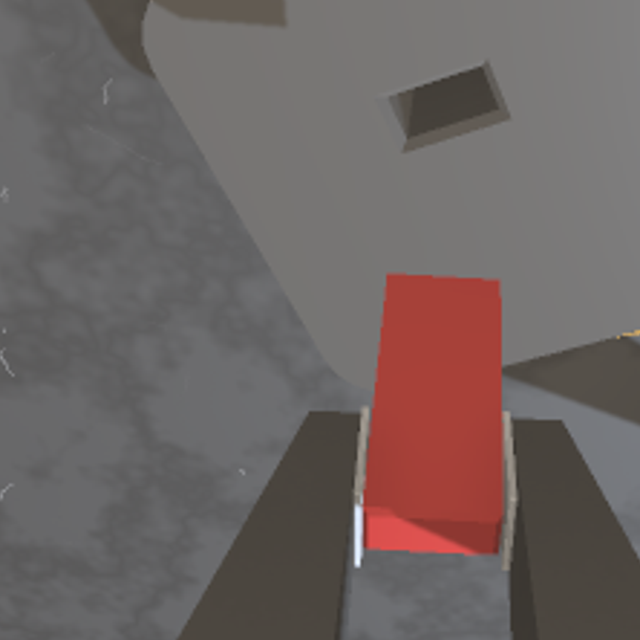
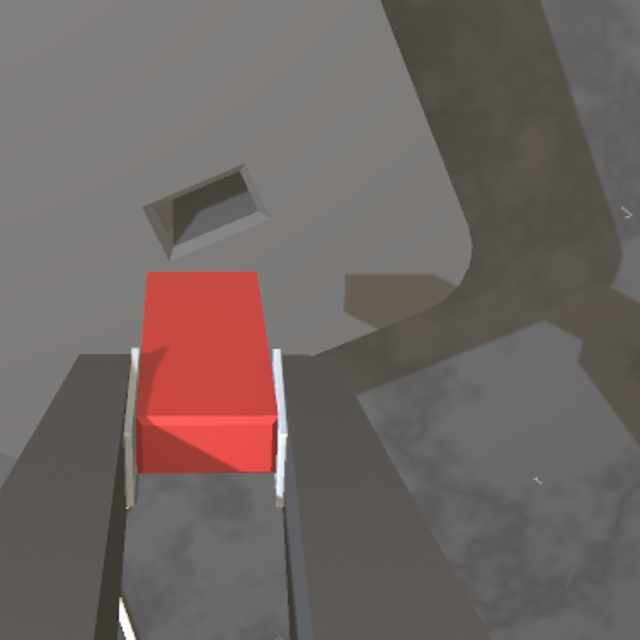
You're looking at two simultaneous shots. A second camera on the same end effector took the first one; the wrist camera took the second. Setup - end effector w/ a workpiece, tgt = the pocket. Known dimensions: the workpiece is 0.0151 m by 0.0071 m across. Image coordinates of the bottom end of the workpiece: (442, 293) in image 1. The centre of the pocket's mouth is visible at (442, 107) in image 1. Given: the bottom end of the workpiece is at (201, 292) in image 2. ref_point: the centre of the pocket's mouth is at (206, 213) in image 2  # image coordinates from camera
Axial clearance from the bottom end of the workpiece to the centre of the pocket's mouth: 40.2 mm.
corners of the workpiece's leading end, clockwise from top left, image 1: (392, 274), (495, 279), (491, 311), (391, 305)
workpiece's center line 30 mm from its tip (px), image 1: (434, 468)
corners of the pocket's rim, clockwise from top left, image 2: (153, 211), (240, 174), (259, 214), (173, 250)
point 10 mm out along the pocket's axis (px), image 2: (209, 237)
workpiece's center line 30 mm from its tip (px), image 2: (205, 404)
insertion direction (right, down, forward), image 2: [-0.06, -0.37, 0.93]
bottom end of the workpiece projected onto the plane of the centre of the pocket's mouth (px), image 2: (193, 182)
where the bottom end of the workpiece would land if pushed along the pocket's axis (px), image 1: (454, 139)
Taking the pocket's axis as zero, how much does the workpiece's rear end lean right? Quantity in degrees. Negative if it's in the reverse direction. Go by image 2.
-1
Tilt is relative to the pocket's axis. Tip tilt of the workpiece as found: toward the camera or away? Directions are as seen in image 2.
As found, the tip is tilted 3° away from the camera.
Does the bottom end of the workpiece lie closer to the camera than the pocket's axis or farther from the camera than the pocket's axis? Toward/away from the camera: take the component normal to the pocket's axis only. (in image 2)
closer
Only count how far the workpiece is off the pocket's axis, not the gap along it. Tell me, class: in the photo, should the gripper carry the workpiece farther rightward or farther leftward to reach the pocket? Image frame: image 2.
It should carry it farther rightward.
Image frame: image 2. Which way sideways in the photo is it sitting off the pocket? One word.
left
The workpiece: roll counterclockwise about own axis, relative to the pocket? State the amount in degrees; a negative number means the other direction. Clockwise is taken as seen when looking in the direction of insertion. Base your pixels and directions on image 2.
-25
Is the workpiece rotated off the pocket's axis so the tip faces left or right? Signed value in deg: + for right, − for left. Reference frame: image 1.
-1
